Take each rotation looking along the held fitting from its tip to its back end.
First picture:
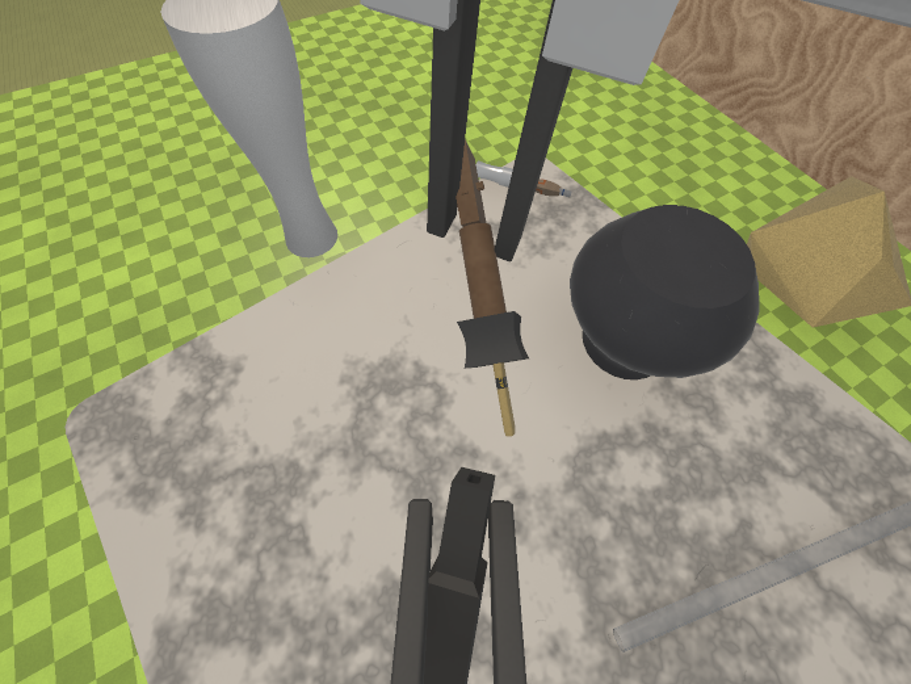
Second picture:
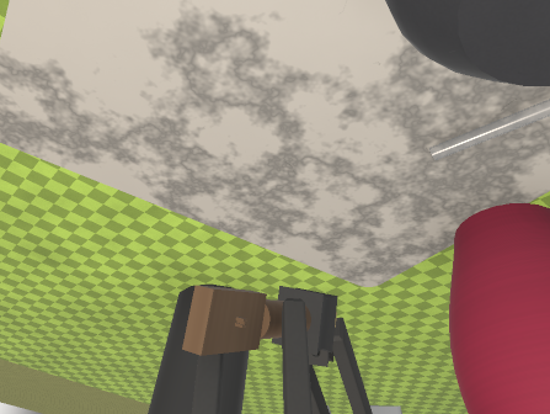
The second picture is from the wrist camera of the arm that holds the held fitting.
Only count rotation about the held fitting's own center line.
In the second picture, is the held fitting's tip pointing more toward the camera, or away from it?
Away
